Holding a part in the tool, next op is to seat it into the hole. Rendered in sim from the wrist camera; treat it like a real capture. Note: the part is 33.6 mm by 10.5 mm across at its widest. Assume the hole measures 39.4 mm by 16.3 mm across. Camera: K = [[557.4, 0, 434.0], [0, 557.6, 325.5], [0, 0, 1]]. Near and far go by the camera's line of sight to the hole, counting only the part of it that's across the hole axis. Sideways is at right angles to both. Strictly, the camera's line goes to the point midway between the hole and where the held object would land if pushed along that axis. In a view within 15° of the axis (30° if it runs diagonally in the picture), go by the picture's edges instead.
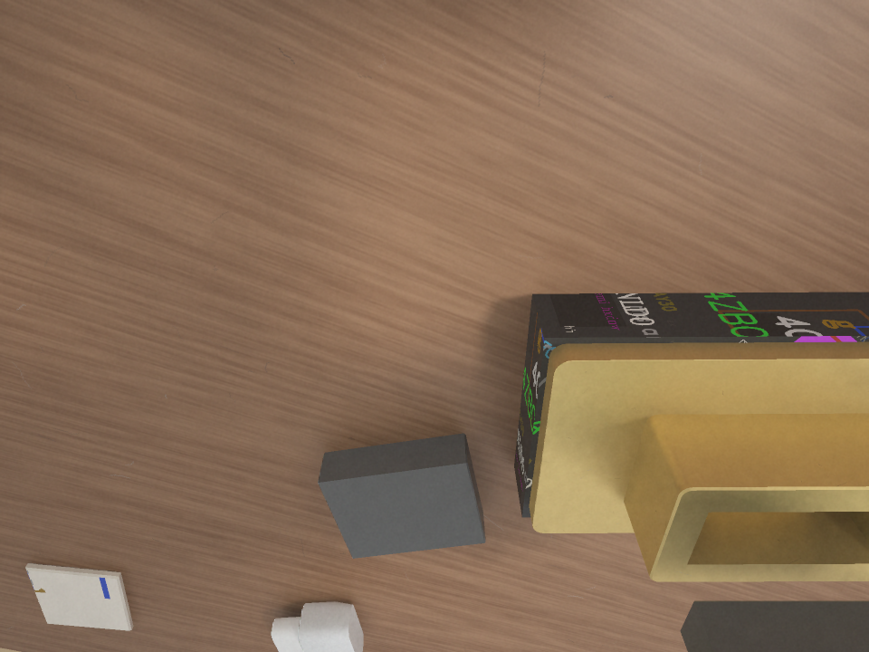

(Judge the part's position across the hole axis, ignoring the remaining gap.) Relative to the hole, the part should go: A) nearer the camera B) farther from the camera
A
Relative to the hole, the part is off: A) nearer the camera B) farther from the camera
B
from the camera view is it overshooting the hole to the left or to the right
to the left
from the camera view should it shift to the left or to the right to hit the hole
to the right
